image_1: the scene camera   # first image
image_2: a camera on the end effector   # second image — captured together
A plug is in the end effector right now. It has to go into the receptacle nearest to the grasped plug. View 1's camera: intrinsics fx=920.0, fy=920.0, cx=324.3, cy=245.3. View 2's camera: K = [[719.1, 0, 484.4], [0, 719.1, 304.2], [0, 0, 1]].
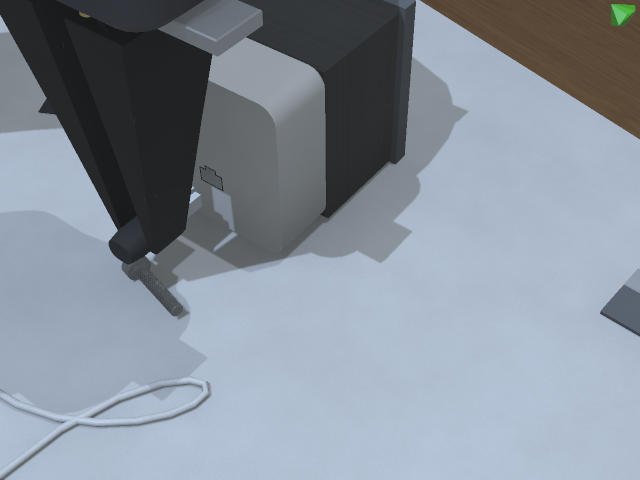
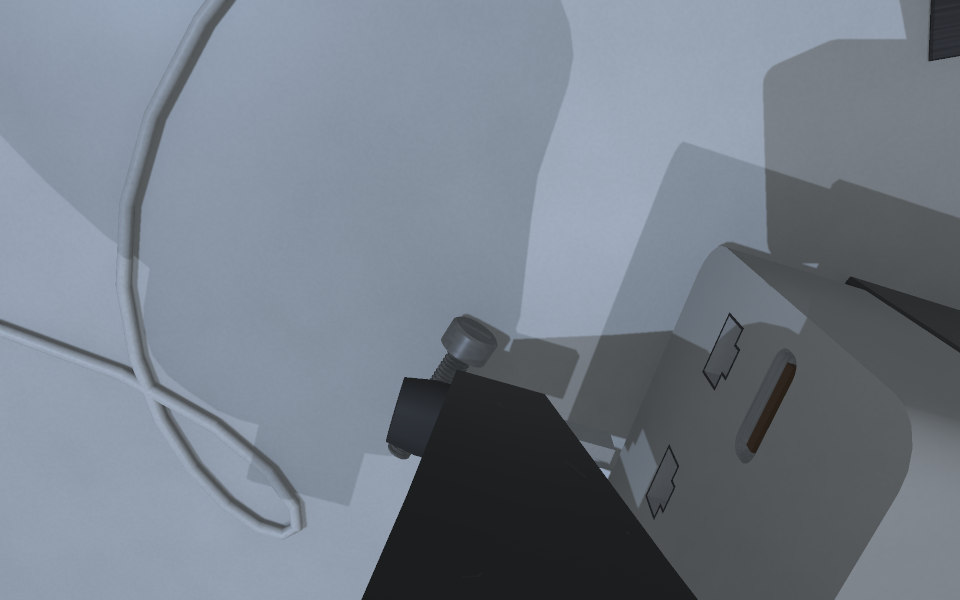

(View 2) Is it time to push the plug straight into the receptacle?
Yes. It's lined up and straight, so push it straight in.
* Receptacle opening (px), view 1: [211, 178]
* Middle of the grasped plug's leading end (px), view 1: [191, 194]
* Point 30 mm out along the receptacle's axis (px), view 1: [163, 217]
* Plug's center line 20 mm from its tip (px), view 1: [159, 220]
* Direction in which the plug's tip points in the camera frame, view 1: [0.60, -0.58, 0.55]
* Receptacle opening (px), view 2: [661, 481]
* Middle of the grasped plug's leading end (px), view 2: [602, 465]
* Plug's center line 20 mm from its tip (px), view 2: [507, 439]
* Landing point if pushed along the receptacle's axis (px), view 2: [661, 481]
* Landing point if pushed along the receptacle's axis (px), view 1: [211, 178]
